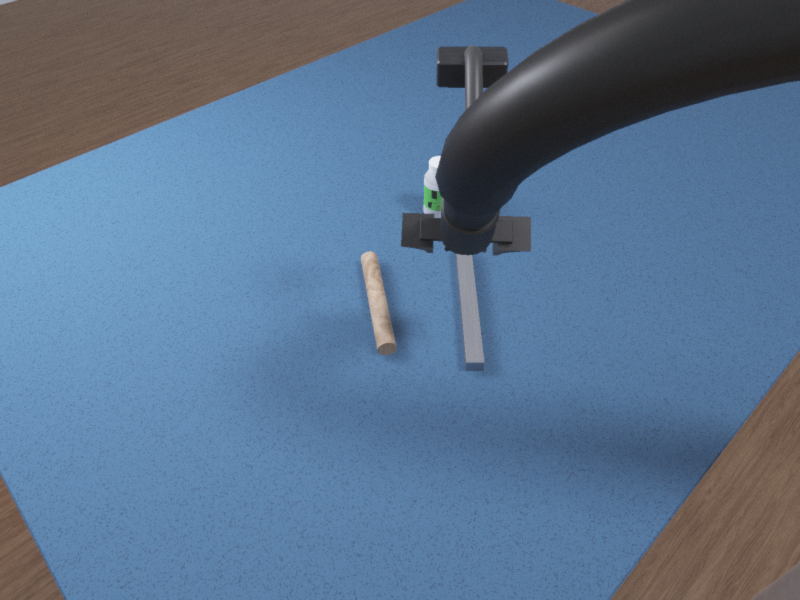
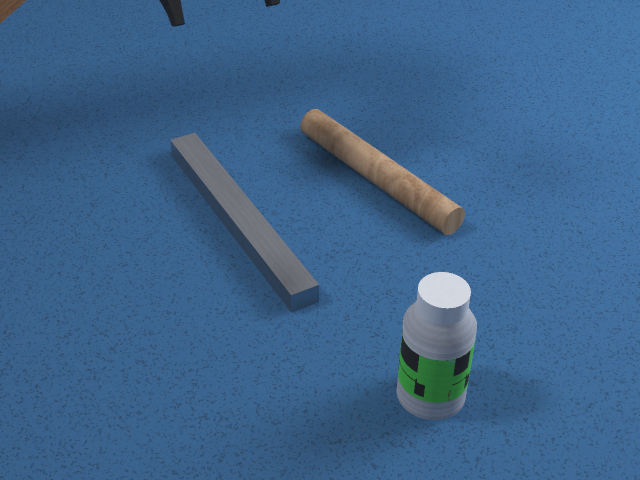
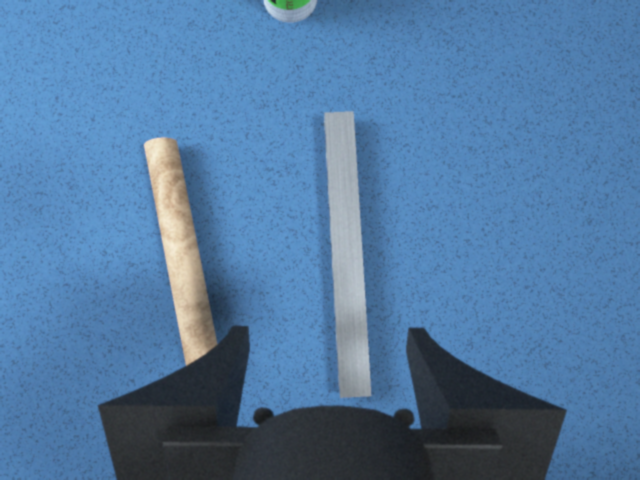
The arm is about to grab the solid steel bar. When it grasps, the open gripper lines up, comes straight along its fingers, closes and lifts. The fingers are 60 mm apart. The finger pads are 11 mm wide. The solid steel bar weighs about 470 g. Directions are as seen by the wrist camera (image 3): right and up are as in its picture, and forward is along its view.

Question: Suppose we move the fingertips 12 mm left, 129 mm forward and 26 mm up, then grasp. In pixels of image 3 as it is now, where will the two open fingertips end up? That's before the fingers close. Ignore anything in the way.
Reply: (263, 256) and (351, 257)

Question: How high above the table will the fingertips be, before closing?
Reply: 10 mm

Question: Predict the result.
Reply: A finger hits the solid steel bar on the way in.

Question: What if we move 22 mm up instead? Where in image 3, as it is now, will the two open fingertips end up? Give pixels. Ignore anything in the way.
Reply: (249, 278) and (406, 280)

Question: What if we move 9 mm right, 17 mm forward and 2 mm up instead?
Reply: (278, 323) and (421, 324)

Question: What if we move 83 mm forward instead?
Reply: (273, 304) and (377, 305)

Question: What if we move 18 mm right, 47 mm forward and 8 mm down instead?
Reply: (301, 331) and (424, 332)
